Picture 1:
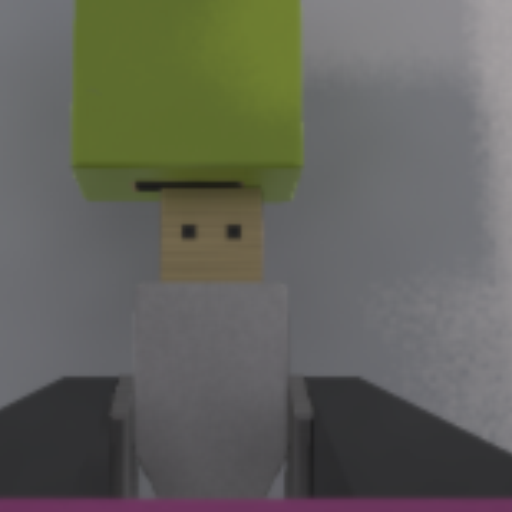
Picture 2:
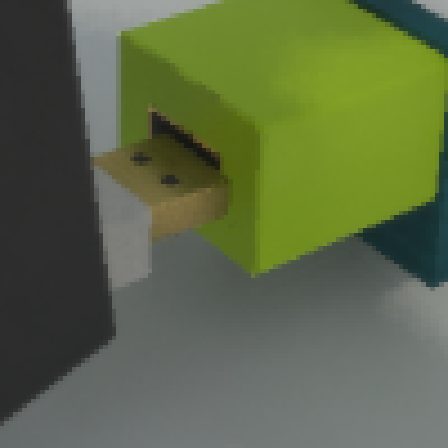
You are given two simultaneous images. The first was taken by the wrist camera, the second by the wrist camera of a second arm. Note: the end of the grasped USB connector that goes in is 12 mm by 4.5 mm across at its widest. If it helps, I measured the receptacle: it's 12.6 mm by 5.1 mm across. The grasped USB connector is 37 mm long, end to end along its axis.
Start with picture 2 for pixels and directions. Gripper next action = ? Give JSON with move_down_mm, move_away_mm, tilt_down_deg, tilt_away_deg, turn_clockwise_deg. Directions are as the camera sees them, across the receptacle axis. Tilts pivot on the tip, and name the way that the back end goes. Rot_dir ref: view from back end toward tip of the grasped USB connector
{"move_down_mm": -2.6, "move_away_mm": 1.5, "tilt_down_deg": 1, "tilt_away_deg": 1, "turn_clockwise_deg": 0}
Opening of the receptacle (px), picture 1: (187, 186)
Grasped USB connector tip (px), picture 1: (211, 190)
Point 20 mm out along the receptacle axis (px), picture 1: (187, 353)
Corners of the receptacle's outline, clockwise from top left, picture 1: (134, 181), (241, 181), (239, 191), (136, 190)
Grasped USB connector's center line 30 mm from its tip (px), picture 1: (211, 441)
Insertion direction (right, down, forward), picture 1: [0.00, -0.98, 0.18]
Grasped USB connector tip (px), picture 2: (197, 172)
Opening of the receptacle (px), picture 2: (184, 152)
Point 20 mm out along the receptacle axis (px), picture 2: (27, 209)
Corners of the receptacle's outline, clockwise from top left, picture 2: (151, 108), (219, 157), (218, 197), (150, 147)
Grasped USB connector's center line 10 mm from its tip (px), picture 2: (121, 199)
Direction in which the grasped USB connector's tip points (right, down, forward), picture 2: [0.79, -0.27, 0.54]
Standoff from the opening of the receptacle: 0 mm
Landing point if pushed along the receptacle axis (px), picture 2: (199, 172)
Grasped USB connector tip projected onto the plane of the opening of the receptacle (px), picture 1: (211, 188)
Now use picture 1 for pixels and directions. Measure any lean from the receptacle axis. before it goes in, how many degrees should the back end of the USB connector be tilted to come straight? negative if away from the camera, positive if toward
-1.5°
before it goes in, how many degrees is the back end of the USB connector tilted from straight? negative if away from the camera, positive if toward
+1.5°
